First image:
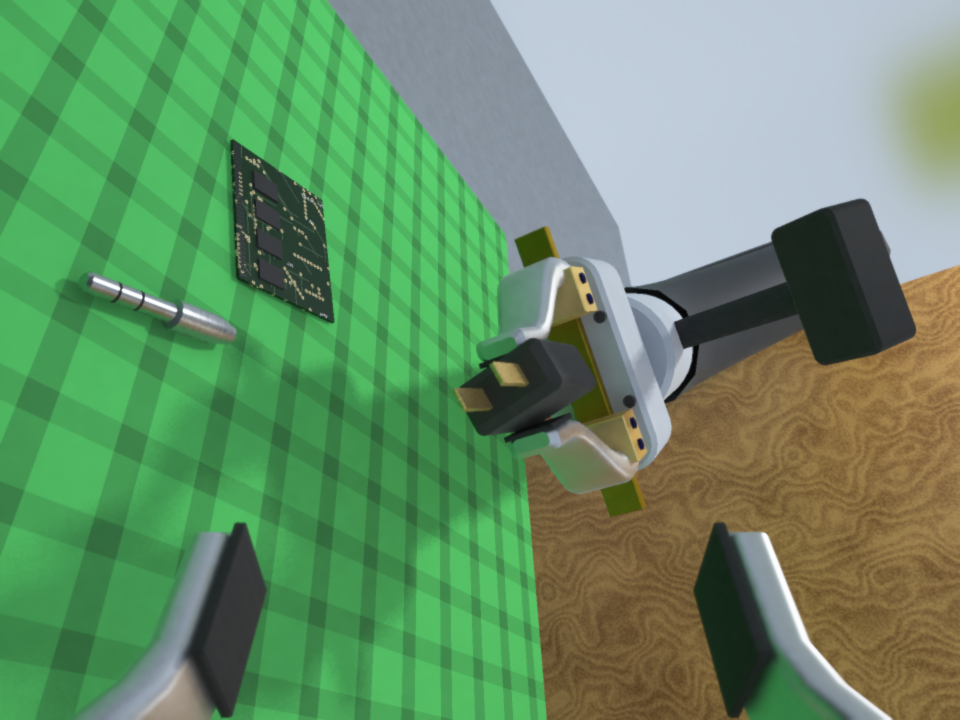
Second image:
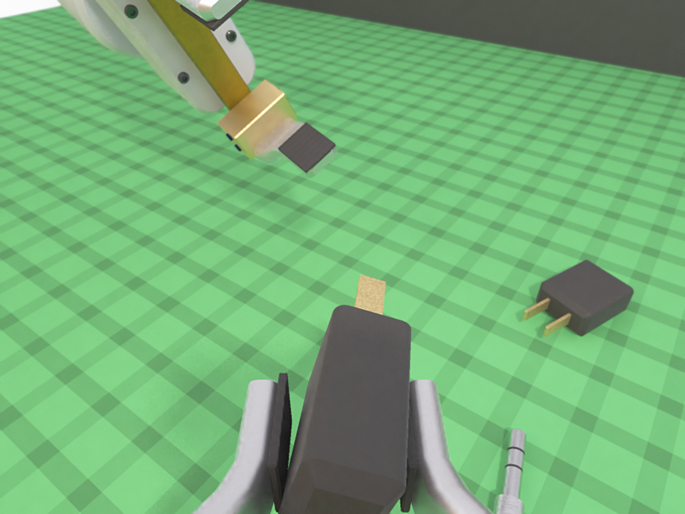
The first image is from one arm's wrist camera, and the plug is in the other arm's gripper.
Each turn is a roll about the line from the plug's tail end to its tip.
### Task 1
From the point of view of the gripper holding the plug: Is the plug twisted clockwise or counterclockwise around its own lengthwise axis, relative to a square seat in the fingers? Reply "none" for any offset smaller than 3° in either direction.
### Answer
Clockwise
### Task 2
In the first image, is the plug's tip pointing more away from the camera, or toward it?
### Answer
Toward
